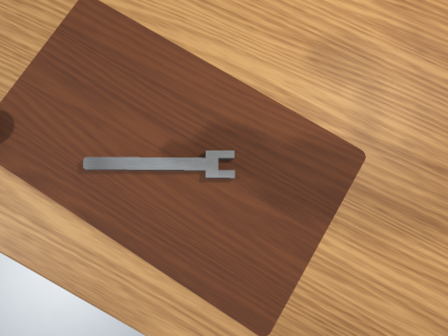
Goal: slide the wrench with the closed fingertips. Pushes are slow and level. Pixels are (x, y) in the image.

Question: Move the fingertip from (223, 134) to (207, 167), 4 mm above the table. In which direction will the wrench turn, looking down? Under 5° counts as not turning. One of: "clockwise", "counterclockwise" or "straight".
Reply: clockwise
